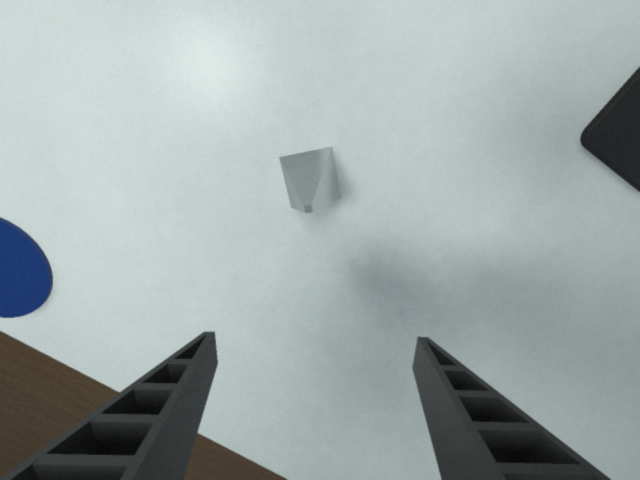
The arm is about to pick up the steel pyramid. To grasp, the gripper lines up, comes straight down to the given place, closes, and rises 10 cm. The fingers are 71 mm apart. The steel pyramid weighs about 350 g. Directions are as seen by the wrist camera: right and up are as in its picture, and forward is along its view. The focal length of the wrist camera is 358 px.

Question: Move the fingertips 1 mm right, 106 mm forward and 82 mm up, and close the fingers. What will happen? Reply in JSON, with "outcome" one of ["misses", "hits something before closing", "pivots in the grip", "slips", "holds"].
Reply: {"outcome": "holds"}
